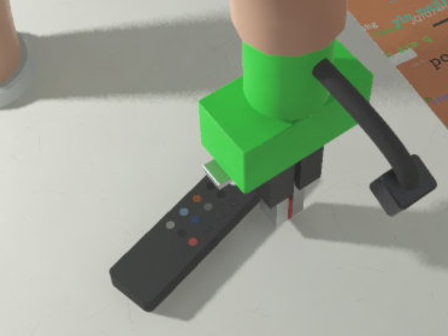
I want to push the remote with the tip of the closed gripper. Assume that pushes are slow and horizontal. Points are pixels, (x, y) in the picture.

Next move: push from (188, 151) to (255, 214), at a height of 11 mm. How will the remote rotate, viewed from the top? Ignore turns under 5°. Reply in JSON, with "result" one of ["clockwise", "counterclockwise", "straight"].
{"result": "clockwise"}
